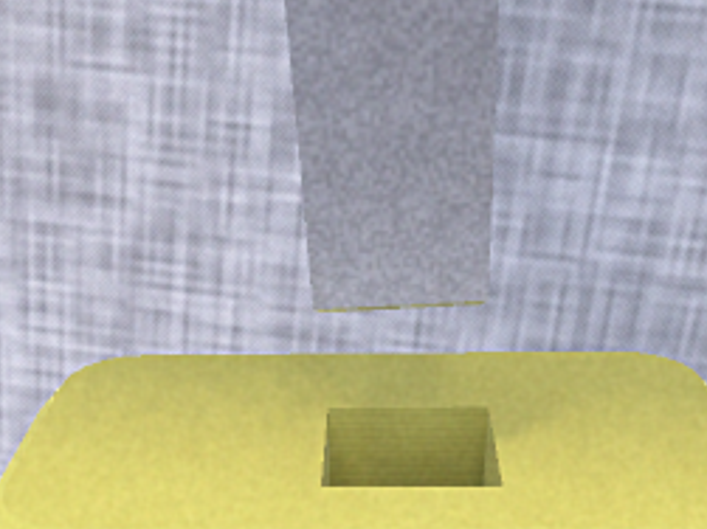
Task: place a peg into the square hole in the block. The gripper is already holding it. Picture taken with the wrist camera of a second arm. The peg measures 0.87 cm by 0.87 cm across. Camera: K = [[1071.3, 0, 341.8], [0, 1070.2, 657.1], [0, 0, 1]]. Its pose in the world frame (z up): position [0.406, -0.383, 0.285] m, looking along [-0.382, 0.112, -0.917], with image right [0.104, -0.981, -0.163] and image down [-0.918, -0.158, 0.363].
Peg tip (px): [399, 272]
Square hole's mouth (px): [409, 444]
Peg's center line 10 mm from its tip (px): [392, 63]
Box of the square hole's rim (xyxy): [320, 407, 502, 486]
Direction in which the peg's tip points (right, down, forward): [0.07, 0.71, 0.71]
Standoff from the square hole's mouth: 9 mm
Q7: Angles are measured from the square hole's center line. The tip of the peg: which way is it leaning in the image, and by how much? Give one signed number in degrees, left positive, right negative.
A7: -2°
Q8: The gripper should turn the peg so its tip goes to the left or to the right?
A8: So the tip goes to the left.
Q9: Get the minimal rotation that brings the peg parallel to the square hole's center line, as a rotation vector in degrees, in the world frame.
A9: [0, 7, -1]
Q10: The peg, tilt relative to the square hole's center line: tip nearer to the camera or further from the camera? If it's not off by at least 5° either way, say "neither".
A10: Further
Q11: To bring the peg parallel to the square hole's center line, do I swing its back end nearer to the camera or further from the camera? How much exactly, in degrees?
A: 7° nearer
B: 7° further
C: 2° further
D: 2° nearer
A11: B
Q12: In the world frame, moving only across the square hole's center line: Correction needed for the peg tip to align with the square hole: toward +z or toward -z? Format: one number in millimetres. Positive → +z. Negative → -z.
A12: 2
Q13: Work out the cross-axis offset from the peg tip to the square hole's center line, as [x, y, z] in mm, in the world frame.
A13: [-0.5, -1.0, 1.8]
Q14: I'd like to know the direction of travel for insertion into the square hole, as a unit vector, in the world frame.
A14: [-0.96, -0.07, -0.28]
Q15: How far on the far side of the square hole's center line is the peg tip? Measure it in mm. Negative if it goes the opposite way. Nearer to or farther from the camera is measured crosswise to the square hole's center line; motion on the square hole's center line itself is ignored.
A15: 2
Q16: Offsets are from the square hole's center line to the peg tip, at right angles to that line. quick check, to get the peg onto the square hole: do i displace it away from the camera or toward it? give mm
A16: toward the camera, 2 mm
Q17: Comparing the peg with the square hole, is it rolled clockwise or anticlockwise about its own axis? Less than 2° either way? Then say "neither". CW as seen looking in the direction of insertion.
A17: neither
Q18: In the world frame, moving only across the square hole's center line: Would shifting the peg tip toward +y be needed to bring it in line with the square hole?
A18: No
